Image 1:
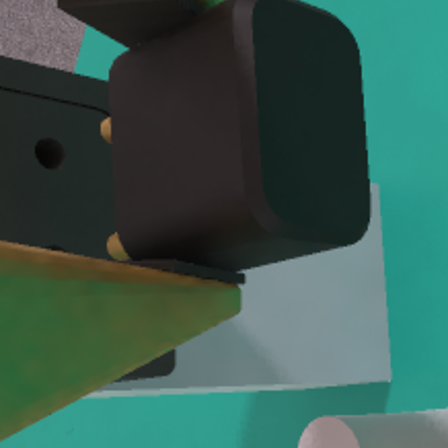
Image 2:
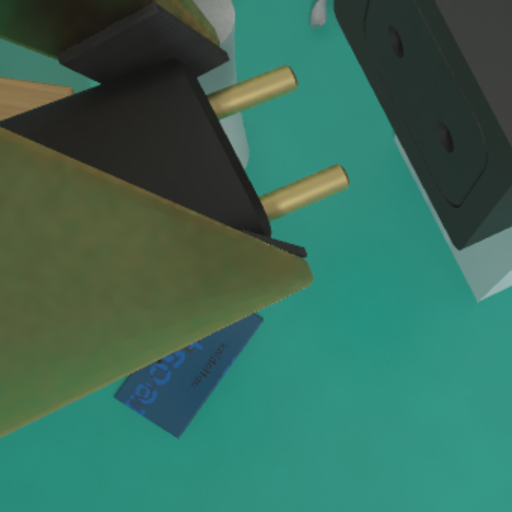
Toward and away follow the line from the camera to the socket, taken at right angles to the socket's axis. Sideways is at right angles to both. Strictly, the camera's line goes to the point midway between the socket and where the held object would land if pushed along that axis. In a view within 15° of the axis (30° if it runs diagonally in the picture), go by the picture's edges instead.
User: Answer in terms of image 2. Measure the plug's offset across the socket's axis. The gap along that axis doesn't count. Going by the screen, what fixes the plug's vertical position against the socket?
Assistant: Bring it lower

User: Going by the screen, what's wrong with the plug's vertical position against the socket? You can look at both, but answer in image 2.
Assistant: It's high

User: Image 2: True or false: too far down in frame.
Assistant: False
